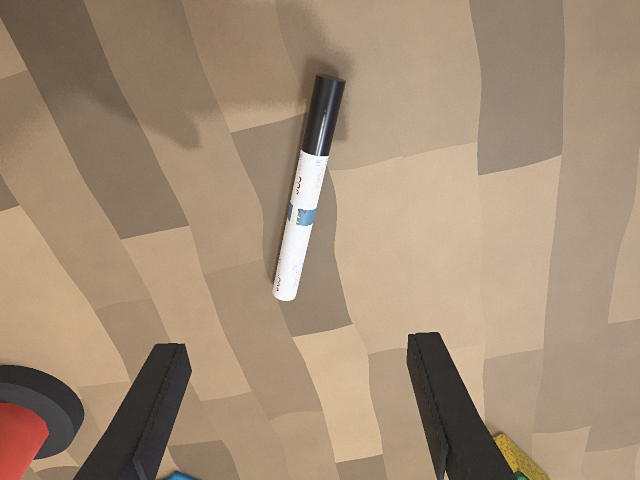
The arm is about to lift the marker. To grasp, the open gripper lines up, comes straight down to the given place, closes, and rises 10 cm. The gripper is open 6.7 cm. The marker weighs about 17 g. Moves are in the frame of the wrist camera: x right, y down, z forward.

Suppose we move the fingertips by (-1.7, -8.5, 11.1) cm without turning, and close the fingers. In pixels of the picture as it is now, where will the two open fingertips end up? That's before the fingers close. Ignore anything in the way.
(220, 155) and (336, 149)

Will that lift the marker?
Yes.
